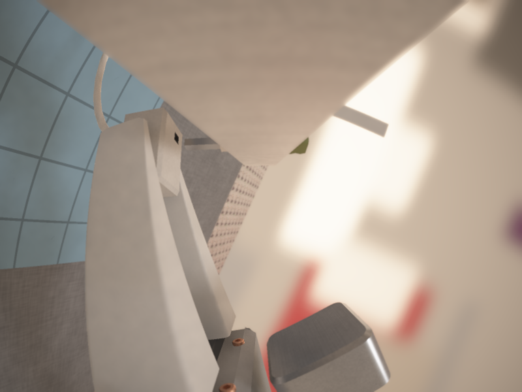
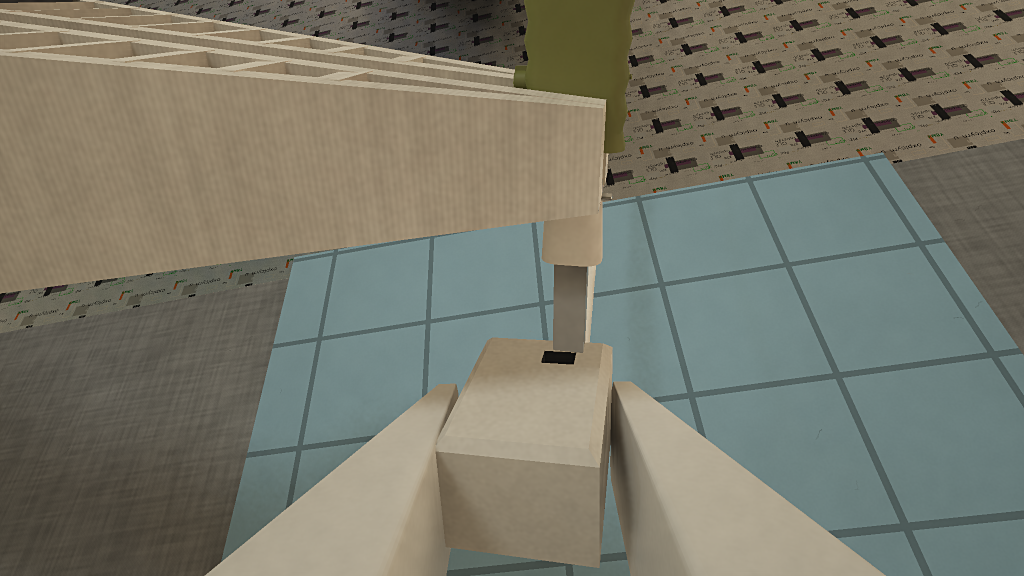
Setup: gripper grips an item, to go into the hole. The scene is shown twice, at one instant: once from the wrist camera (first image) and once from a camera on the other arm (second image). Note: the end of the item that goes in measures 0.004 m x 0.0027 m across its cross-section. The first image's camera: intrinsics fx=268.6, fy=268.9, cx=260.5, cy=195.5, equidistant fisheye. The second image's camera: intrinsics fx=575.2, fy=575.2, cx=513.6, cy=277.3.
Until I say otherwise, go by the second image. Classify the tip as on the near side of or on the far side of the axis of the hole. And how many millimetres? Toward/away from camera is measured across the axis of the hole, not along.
2.3 mm to the near side

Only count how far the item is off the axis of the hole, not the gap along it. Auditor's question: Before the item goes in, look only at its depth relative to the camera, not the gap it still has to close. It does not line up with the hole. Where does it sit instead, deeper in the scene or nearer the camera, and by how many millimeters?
Nearer the camera, 2.3 mm

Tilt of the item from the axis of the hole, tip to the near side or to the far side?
Far side

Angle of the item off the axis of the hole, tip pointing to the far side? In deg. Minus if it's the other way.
3

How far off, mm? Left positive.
-1.4 mm

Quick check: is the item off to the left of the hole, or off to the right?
It's off to the right.

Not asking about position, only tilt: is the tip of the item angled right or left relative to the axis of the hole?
Left

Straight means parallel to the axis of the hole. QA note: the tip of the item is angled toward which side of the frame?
Left

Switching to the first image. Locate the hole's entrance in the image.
(176, 138)

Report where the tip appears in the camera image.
(185, 144)

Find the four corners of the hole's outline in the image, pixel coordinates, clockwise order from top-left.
(174, 131), (178, 137), (178, 145), (174, 139)

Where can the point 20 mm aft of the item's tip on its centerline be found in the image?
(241, 142)

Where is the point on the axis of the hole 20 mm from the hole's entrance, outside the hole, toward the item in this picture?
(231, 132)

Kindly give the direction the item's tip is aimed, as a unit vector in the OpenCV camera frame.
[-1.00, 0.02, 0.00]

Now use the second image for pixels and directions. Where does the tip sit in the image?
(569, 346)

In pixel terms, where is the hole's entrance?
(558, 357)

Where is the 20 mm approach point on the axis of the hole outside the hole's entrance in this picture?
(554, 217)

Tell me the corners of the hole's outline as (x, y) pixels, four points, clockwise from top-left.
(544, 350), (576, 352), (573, 364), (540, 362)

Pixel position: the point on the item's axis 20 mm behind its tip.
(573, 200)

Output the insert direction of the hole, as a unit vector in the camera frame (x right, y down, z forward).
[0.06, 0.92, 0.39]

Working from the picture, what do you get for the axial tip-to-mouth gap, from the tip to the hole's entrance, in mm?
3.1

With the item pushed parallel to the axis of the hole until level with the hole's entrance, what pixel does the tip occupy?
(569, 366)

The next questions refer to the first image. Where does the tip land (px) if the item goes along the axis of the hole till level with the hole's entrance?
(177, 145)
